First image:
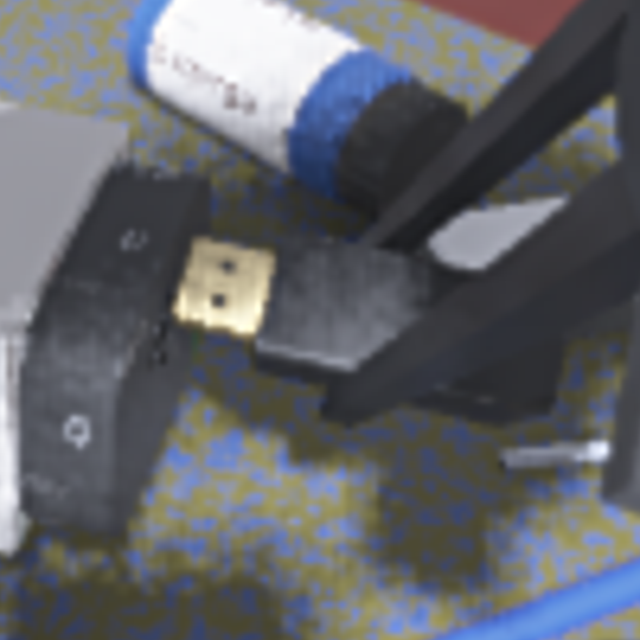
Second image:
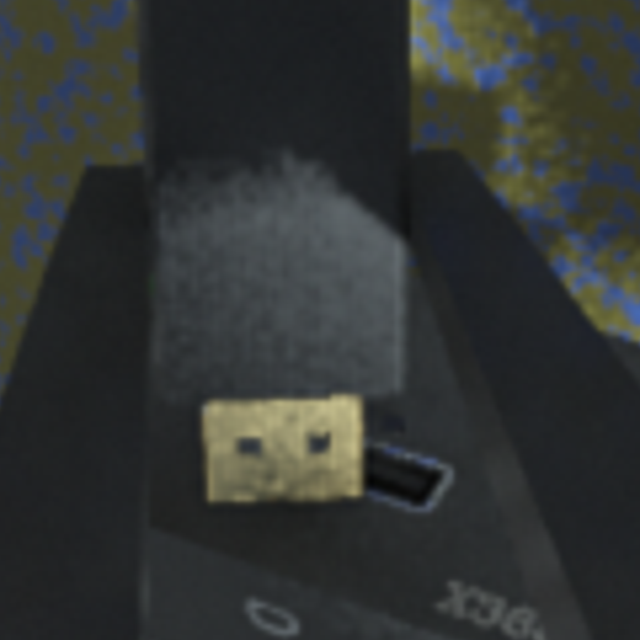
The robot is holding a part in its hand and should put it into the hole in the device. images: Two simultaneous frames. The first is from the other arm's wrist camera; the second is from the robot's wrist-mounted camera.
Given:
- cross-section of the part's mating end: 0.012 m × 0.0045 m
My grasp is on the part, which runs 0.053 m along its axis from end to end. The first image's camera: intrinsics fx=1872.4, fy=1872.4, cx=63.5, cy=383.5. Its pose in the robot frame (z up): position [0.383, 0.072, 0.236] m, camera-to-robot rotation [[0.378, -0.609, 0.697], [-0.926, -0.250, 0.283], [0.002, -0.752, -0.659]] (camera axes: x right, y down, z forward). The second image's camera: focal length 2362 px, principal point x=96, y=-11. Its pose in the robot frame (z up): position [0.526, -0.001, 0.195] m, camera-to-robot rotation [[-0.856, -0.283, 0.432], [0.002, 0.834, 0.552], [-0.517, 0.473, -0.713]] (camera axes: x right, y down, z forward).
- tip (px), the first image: x=184, y=281
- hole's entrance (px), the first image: x=163, y=331
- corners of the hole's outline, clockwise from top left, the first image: x=175, y=292, x=173, y=318, x=150, y=371, x=151, y=344
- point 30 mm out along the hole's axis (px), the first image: x=372, y=373
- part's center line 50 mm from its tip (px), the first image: x=540, y=360
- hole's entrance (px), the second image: x=365, y=466
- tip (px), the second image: x=283, y=482
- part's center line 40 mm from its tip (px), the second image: x=271, y=42
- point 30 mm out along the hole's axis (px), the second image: x=360, y=161
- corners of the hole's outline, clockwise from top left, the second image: x=310, y=424, x=448, y=471, x=423, y=509, x=283, y=460
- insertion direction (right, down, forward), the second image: [0.07, 0.85, 0.52]
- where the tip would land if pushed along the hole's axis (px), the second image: x=283, y=499
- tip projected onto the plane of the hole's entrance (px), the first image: x=172, y=279
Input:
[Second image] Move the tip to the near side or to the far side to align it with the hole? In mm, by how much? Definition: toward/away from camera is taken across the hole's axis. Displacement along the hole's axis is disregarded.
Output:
far side, 3.7 mm
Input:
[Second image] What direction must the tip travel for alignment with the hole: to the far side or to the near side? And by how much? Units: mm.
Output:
far side, 3.7 mm
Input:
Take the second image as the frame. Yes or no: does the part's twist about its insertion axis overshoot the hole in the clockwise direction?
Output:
No
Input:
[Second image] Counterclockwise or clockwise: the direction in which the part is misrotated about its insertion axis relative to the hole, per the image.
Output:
counterclockwise
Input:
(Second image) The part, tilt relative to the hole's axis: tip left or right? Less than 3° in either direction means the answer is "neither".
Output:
neither
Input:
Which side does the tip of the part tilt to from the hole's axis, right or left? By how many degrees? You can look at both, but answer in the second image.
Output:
0°
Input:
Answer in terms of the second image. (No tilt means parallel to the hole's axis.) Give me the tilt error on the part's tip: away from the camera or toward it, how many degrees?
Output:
Toward the camera, 3°
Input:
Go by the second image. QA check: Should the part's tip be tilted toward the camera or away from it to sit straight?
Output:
The tip should be tilted 3° away from the camera.
